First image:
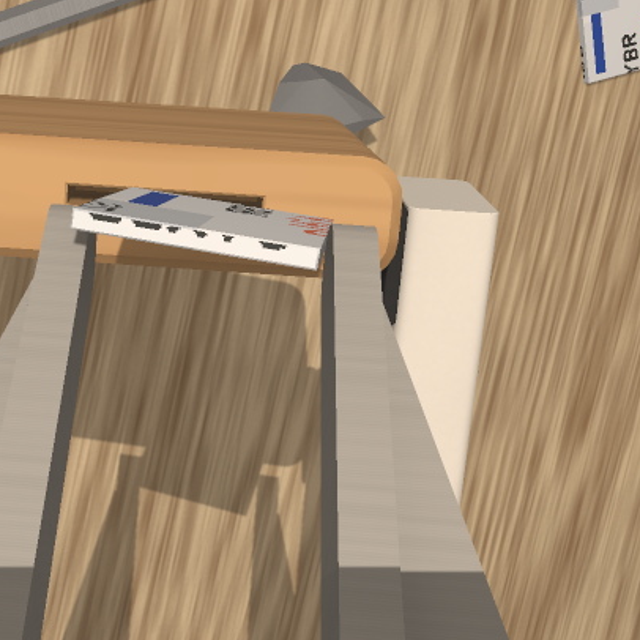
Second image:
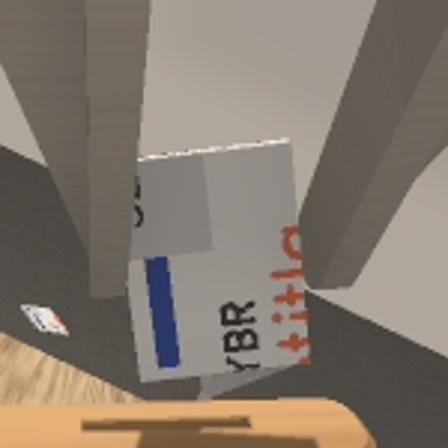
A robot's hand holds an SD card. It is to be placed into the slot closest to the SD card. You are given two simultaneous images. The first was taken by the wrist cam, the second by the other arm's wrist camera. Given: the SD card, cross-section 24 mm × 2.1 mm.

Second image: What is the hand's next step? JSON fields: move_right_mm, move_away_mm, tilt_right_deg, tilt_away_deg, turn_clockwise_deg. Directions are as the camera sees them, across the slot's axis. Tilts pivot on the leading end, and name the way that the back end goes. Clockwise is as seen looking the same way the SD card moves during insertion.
{"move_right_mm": -7.7, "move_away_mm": -2.1, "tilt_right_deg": 9, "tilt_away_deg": -2, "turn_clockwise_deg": -4}

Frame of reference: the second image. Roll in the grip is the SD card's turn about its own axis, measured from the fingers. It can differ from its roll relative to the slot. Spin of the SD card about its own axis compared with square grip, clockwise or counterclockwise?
Clockwise

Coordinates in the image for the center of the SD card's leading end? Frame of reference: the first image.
(230, 211)

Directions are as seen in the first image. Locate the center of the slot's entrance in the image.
(164, 201)

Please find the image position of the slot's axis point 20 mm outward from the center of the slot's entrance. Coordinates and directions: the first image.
(160, 229)

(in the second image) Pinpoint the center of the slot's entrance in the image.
(167, 423)

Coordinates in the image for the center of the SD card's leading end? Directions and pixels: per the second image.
(224, 370)

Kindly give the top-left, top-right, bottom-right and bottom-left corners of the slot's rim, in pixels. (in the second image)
(82, 420), (248, 416), (252, 426), (82, 430)

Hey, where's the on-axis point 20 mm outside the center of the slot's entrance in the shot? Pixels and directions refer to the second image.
(172, 295)

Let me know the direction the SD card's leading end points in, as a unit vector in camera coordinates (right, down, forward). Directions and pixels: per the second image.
[0.13, 0.97, 0.20]

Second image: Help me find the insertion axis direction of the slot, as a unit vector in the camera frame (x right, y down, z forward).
[-0.02, 0.97, 0.26]

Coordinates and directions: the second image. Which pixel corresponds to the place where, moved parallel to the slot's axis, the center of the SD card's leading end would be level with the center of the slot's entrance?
(221, 420)

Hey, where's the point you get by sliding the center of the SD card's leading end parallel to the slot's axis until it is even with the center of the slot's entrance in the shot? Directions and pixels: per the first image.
(228, 201)
